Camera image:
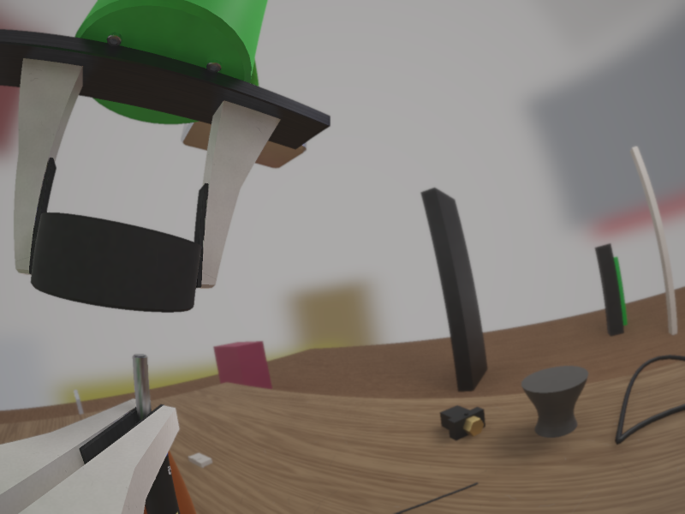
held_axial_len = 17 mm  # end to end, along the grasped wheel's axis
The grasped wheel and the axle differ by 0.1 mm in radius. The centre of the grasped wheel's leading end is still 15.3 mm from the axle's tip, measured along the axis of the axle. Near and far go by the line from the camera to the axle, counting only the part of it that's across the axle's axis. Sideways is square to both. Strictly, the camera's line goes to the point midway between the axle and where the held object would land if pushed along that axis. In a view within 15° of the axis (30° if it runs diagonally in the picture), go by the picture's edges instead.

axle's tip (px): [139, 354]
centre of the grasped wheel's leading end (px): [112, 296]
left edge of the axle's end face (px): [134, 354]
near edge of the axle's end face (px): [140, 355]
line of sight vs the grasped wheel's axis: 84.3°
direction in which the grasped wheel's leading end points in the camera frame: [-0.11, 0.99, -0.12]
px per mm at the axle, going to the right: 3.4
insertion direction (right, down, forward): [-0.01, 0.99, -0.15]
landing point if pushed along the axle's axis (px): [112, 353]

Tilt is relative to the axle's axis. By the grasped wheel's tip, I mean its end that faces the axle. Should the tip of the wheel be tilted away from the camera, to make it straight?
No

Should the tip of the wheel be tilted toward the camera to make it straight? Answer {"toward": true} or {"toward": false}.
{"toward": true}

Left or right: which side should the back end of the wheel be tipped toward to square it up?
Left

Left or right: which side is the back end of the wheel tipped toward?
Right
